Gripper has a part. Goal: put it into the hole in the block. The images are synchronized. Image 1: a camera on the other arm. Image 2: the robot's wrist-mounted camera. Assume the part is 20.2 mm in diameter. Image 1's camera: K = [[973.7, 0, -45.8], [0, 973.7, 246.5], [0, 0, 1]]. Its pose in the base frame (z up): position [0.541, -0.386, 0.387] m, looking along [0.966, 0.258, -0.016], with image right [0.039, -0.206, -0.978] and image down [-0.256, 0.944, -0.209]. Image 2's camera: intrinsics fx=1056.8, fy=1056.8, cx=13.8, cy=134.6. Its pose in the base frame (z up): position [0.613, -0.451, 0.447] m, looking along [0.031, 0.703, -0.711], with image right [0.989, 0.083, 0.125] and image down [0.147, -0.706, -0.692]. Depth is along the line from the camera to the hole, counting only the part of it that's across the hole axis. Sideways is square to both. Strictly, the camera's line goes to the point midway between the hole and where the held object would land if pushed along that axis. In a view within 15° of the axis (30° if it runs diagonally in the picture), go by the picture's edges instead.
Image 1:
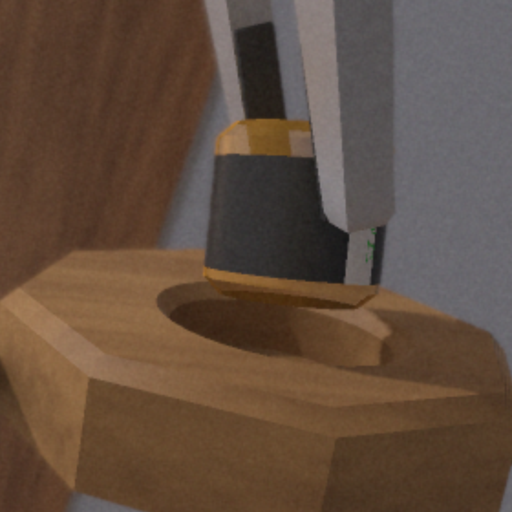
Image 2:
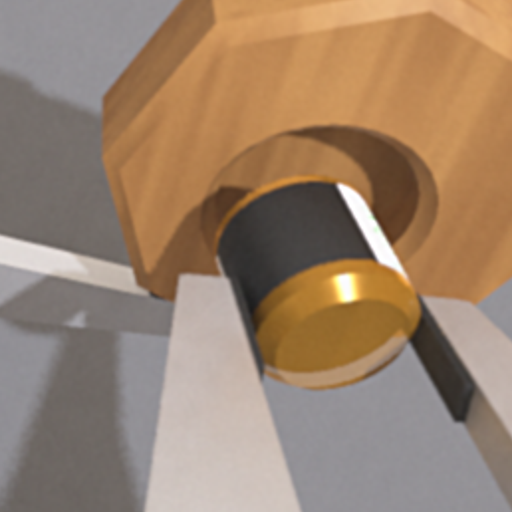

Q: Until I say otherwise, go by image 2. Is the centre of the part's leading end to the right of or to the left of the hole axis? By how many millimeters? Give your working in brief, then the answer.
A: Leading end at (284, 222), hole at (317, 216)
Gap along the axis ≈ 4.2 mm
Pushed straight in, it lands at (280, 201)
Its miss has a component of 32.9 px left
Scale that way ≈ 7.59 px/mm
Offset = 32.9 / 7.59 = 4.3 mm
Final answer: left, 4.3 mm
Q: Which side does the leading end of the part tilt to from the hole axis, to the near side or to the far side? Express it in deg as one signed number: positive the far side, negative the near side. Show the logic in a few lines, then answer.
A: If it were straight, the part would be seen about 44° from end-on
It's seen about 49° from end-on
Its back end leans 49 - 44 = 5° to the far side, so its leading end points to the near side
Final answer: -5
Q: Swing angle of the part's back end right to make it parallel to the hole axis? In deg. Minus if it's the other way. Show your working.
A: Leading end at (284, 222)
20 mm back along its center line: (339, 339)
If it were straight, that would be at (307, 339)
The difference has a component of 31.7 px right
At about 8.78 px/mm, that's 31.7 / 8.78 = 3.6 mm
Its back end leans asin(3.6 / 20) = 10° that way, so its leading end points left
Final answer: -10
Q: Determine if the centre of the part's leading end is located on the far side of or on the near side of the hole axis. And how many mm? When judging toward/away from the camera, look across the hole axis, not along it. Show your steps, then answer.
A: Image 2: leading end at (284, 222), hole at (317, 216)
Image 1: leading end at (287, 299), hole at (281, 318)
Let g be the gap along the axis, d the offset away from image 2's camera, and s the offset to the right in image 2
s ≈ -4.3 mm
In image 2 it looks 0.0 mm out along the axis: 0.69 g + 0.72 d + 0.02 s = 0.0
In image 1 it looks 2.4 mm out along the axis: 0.96 g + 0.2 d + 0.2 s = 2.4
Solving: g = 4.2 mm, d = -3.9 mm
Final answer: near side, 3.9 mm
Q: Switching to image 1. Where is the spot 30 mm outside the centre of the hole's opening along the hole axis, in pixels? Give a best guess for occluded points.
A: (324, 82)
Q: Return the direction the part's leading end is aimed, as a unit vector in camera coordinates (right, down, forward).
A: [-0.08, 0.99, 0.06]
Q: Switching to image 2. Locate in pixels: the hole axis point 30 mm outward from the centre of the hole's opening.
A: (358, 394)
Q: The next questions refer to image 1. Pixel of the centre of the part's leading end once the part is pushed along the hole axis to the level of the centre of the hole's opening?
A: (281, 332)
